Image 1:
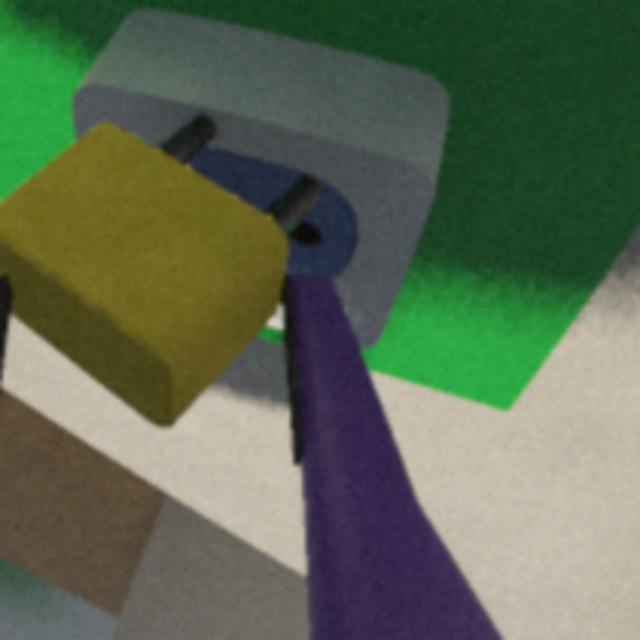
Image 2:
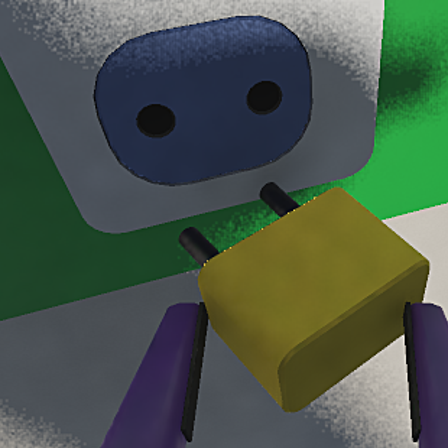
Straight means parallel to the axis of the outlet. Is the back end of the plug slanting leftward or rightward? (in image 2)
It slants rightward.
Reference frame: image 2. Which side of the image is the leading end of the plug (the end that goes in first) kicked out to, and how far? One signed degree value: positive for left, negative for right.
20°
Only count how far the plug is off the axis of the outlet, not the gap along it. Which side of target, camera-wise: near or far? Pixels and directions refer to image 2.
Far.
